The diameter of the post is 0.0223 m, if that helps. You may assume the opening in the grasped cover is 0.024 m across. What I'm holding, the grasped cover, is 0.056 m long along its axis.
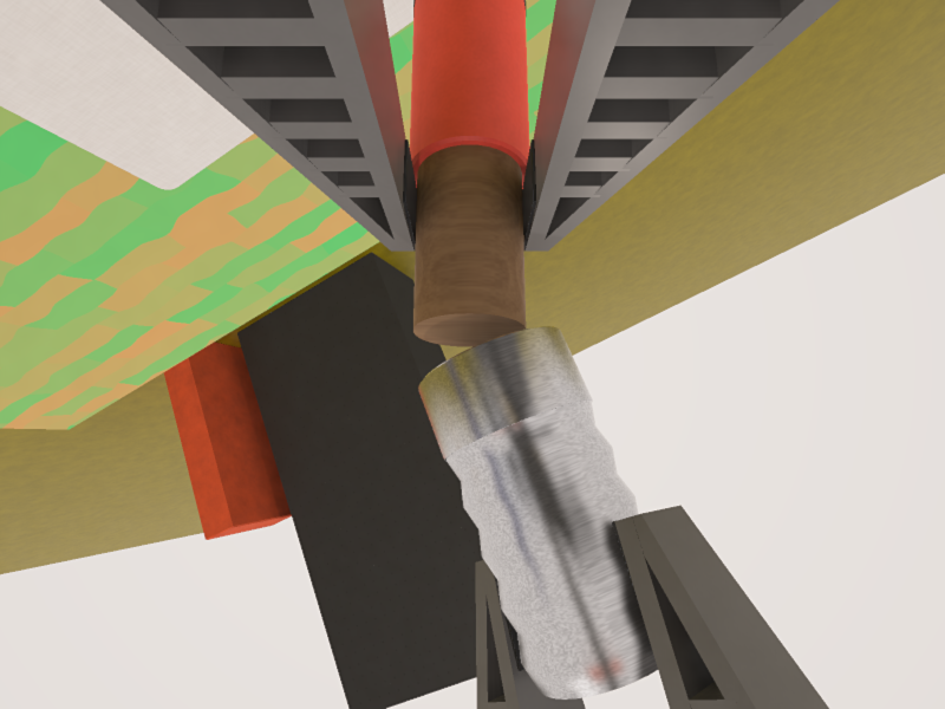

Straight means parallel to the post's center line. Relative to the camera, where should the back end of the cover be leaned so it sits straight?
Away from the camera
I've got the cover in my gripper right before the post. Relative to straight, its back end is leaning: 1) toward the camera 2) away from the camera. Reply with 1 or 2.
1
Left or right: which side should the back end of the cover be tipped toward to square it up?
Left
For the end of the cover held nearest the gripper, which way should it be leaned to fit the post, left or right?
left
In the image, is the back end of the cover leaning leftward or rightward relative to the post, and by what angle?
Rightward, 21°
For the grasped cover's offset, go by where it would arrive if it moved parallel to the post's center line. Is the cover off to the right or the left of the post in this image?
The right
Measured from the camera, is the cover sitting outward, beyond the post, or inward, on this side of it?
Outward
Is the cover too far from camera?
Yes
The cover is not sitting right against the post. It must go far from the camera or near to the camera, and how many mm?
Near to the camera, by 3 mm.
